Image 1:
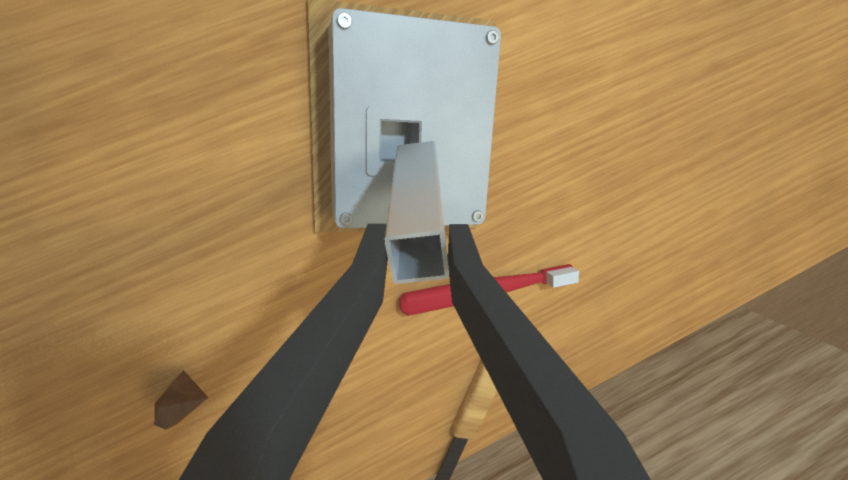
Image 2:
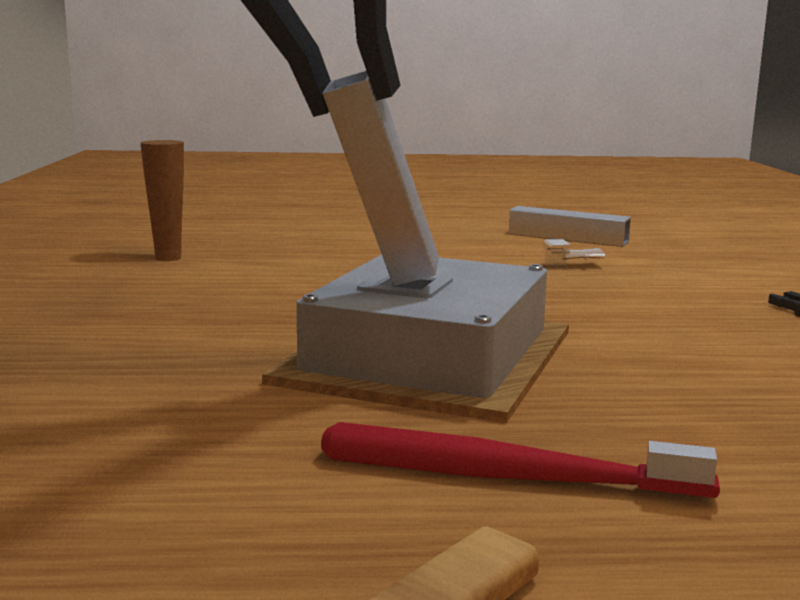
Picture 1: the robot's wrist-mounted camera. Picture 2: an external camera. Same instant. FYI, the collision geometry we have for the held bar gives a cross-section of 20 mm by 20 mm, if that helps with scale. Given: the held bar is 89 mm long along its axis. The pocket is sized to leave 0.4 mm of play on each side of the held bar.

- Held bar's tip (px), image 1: [418, 161]
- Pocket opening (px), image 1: [400, 142]
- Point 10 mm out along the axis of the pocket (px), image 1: [404, 143]
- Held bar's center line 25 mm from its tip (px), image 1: [418, 180]
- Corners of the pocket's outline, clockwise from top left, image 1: [381, 121], [420, 122], [418, 162], [380, 161]
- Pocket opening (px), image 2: [406, 281]
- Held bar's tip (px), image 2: [416, 270]
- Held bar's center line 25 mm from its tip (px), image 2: [398, 220]
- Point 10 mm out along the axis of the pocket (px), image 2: [406, 259]
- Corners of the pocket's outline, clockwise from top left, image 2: [376, 283], [393, 273], [434, 278], [419, 288]
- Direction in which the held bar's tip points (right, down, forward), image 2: [0.31, 0.85, 0.42]
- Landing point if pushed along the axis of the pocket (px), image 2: [415, 287]
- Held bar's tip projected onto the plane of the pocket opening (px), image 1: [414, 160]
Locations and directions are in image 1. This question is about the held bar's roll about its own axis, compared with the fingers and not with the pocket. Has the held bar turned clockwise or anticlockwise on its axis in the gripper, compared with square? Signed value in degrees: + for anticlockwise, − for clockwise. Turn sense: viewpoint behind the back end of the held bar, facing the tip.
+7.8
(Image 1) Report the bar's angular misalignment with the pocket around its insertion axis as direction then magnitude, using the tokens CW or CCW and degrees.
CCW 11.9
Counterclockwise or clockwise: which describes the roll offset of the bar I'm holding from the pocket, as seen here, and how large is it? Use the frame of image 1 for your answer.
Counterclockwise, 11.9°.
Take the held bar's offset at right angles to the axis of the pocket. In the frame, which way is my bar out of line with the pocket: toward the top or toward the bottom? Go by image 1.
bottom
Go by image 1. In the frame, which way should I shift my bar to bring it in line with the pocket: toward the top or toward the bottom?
top
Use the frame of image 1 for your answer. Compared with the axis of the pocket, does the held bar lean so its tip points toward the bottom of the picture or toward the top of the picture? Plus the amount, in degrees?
Up, 15.4°
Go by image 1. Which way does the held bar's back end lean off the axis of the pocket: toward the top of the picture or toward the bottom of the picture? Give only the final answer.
Down
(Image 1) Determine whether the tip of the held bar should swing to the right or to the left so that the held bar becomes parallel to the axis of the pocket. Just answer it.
Left
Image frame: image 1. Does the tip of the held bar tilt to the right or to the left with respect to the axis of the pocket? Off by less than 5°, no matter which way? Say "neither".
Right
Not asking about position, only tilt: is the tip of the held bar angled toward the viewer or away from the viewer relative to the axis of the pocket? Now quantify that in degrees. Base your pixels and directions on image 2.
Away, 10.8°
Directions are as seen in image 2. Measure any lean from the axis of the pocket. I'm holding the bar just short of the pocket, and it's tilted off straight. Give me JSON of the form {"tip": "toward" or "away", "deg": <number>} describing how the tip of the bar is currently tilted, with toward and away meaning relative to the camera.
{"tip": "away", "deg": 10.8}
